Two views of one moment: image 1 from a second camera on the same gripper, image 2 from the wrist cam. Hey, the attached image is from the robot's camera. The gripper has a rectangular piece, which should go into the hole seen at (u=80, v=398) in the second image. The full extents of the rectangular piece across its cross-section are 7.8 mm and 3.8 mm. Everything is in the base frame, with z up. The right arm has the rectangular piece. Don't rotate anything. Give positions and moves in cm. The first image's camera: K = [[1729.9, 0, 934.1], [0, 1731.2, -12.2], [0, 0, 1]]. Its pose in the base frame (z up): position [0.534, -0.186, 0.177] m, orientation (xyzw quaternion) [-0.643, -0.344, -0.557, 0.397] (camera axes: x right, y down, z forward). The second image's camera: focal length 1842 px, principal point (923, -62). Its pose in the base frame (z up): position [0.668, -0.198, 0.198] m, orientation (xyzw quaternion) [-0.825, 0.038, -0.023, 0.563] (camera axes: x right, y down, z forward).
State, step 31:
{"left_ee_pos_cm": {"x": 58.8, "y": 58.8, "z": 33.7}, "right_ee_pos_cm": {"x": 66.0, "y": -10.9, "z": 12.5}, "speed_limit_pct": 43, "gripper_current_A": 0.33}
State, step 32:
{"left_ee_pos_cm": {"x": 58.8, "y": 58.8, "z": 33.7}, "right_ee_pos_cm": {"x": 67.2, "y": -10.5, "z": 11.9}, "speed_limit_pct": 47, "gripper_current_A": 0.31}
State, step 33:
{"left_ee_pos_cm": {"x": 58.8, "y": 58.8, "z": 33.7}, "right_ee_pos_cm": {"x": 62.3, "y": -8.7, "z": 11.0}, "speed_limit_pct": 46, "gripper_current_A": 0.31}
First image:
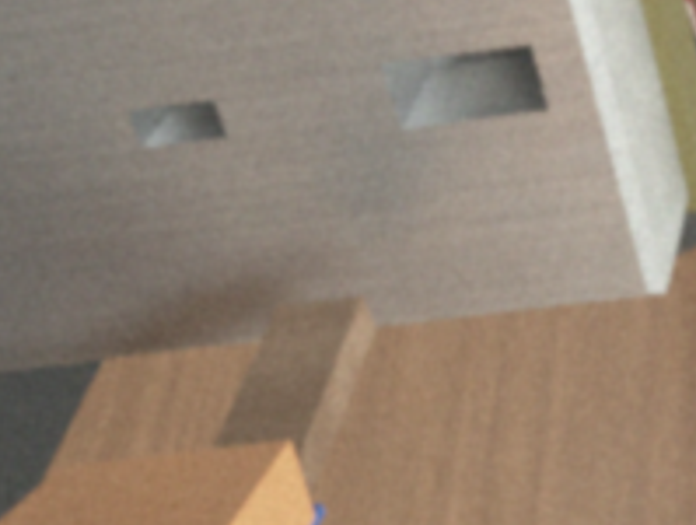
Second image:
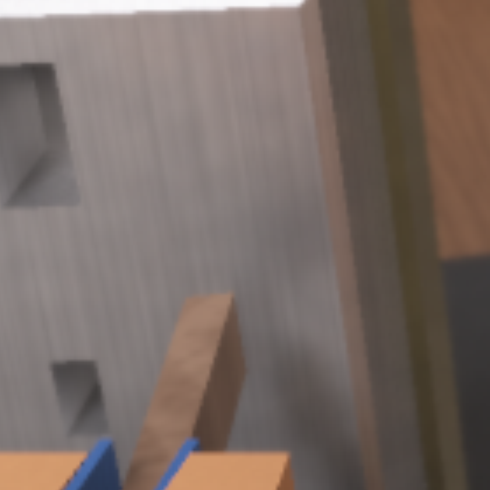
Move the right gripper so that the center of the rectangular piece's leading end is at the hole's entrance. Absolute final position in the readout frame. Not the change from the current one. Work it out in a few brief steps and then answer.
Now at {"x": 62.3, "y": -8.7, "z": 11.0}
Move by {"x": -1.6, "y": 0.9, "z": -1.2}
x: 62.3 - 1.6 = 60.7
y: -8.7 + 0.9 = -7.8
z: 11.0 - 1.2 = 9.8
Answer: {"x": 60.7, "y": -7.8, "z": 9.8}
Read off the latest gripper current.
0.31 A
